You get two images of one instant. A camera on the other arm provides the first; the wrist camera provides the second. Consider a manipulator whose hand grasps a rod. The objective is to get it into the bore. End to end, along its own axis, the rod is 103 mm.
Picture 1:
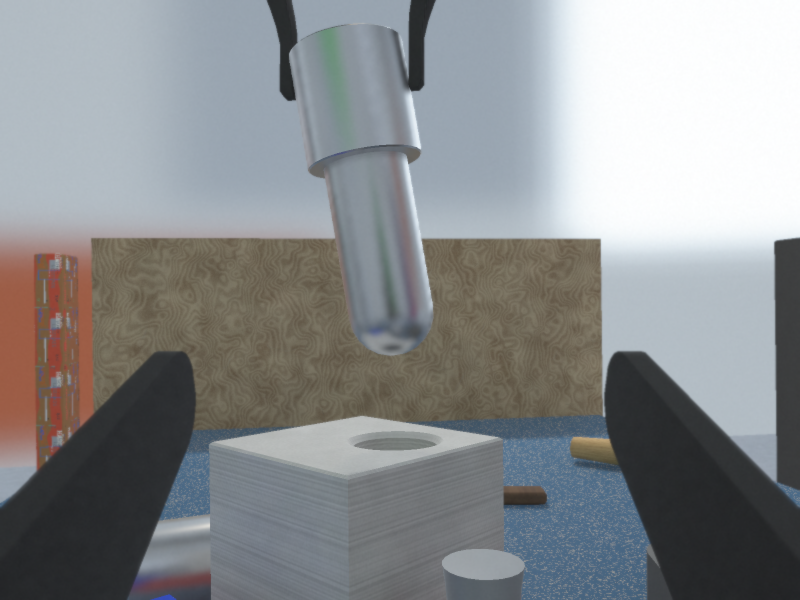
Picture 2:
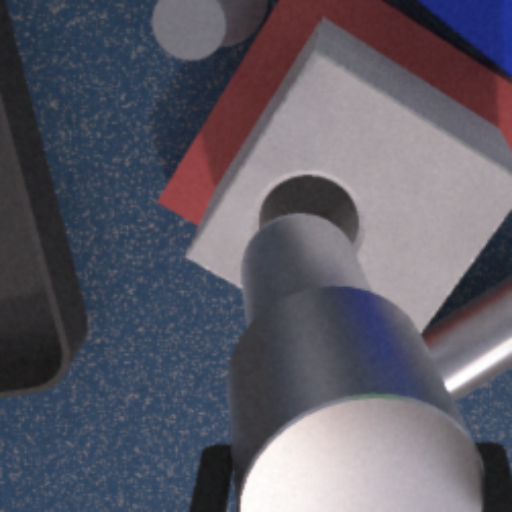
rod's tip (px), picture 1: [398, 354]
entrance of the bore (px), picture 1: [395, 440]
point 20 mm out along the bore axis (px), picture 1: [394, 380]
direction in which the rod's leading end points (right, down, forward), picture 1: [0.17, 0.98, -0.04]
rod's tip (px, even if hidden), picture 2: [293, 250]
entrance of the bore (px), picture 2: [308, 225]
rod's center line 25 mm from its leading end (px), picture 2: [305, 292]
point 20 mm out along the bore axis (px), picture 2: [304, 251]
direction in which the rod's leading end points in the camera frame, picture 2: [-0.16, -0.32, 0.93]
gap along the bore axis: 29.0 mm
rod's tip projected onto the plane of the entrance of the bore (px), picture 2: [300, 212]
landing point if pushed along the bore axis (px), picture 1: [399, 442]

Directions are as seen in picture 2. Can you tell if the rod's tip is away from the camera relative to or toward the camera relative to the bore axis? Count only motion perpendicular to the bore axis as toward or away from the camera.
toward

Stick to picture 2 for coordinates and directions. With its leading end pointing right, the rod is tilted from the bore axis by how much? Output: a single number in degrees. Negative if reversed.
-9.4

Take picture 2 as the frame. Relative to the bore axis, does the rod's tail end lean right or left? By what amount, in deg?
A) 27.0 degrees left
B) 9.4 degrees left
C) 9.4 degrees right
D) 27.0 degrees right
C

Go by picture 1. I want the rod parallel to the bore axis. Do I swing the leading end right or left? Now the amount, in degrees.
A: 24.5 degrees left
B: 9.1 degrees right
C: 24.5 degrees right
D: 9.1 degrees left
D
